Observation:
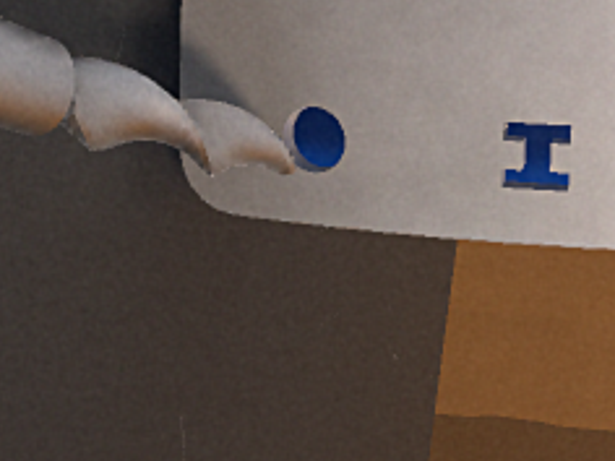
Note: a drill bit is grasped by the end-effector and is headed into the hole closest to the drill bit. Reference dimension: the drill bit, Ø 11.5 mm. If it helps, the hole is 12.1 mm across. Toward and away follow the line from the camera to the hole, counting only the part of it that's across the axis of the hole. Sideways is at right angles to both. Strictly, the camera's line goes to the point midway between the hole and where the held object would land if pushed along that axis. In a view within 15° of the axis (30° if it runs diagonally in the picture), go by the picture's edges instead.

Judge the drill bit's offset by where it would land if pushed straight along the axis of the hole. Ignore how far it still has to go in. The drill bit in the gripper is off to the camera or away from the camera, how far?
Away from the camera, 4.7 mm.
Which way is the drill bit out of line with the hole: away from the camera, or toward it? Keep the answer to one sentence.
It is out of line away from the camera.
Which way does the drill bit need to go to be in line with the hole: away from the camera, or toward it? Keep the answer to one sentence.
It needs to go toward the camera.
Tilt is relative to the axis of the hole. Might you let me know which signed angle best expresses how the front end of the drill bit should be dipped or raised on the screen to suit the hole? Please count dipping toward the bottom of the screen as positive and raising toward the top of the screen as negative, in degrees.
-18°
